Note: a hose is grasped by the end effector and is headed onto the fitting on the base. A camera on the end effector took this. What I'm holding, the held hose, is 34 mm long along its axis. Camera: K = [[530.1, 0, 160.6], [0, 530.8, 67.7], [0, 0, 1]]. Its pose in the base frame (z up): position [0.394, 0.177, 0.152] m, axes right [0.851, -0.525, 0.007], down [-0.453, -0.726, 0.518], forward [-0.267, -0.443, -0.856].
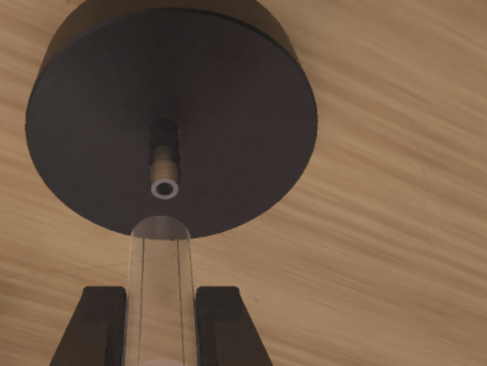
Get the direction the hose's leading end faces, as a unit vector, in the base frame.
[-0.07, -0.12, -0.99]

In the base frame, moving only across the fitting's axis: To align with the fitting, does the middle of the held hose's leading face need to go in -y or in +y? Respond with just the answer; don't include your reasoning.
+y

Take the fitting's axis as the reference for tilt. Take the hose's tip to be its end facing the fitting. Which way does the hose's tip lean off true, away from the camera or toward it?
Away

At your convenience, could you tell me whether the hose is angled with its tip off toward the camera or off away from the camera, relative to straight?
Away

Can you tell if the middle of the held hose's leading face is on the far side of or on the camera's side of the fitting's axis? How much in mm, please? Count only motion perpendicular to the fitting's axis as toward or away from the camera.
13.2 mm to the far side

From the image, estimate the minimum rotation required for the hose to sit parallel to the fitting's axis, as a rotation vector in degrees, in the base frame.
[7, -4, 0]

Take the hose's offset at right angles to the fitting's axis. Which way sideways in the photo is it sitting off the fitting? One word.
left

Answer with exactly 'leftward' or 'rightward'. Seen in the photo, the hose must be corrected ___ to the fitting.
rightward
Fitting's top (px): (164, 189)
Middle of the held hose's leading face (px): (160, 239)
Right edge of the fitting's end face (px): (178, 188)
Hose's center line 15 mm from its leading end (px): (160, 293)
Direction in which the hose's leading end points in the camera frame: [-0.01, -0.39, 0.92]
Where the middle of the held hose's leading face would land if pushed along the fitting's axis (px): (160, 233)
